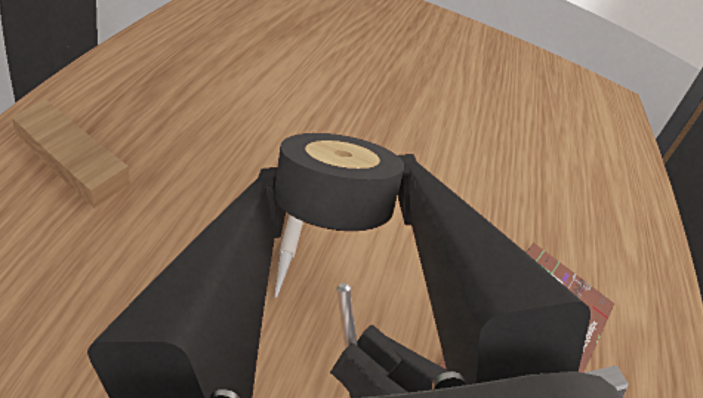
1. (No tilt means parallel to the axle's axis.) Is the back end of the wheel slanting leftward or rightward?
It slants rightward.

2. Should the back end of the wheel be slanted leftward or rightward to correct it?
It should be slanted leftward.

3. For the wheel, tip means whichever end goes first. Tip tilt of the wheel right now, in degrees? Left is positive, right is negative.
+15°
